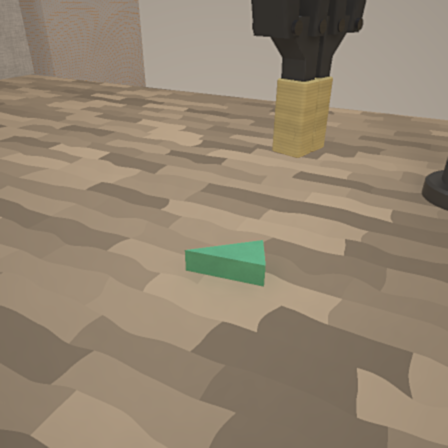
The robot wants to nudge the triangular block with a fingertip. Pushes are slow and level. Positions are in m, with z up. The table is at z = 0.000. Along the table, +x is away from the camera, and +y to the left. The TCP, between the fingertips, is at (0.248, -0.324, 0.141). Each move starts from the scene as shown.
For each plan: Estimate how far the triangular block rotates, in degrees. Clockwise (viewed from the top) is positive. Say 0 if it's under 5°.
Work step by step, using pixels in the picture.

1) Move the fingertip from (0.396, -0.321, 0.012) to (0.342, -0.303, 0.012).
Center of mass: (237, 261)
Path: (254, 231) to (236, 265)
Looking along the push, its line passes 0.002 m left of the center of mass.
The fingertip meets that side 32° from head-on, so it slides along it, and the force ends up left of the center of mass.
That turns it clockwise.
Answer: 41

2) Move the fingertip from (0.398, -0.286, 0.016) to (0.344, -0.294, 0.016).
Center of mass: (237, 261)
Path: (216, 226) to (224, 260)
Looking along the push, its line passes 0.011 m right of the center of mass.
Pushing on the right turns it counterclockwise.
Answer: -38

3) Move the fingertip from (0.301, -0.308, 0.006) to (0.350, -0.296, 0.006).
Center of mass: (237, 261)
Path: (245, 305) to (227, 265)
Looking along the push, its line passes 0.008 m left of the center of mass.
Pushing on the left turns it clockwise.
Answer: 23
